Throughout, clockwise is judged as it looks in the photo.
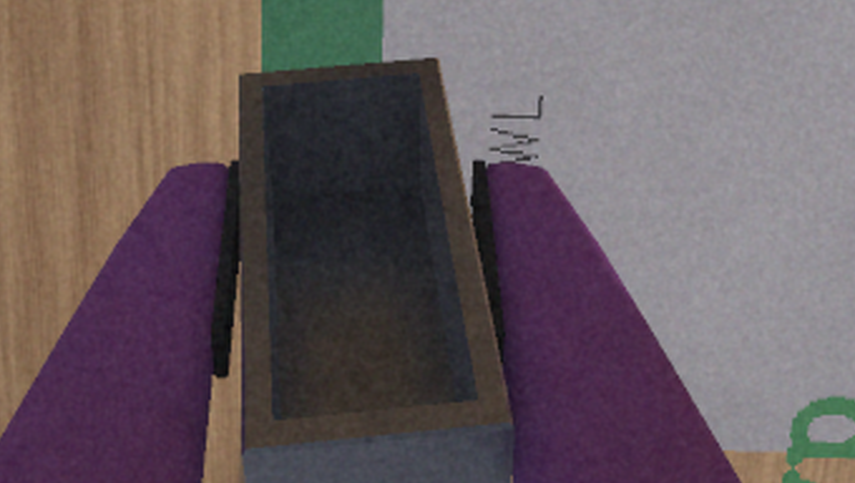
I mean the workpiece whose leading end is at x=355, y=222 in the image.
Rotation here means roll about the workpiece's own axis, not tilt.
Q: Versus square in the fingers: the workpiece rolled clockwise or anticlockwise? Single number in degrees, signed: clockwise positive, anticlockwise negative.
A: -5
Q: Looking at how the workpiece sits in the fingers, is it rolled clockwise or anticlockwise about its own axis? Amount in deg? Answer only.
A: 5 deg anticlockwise
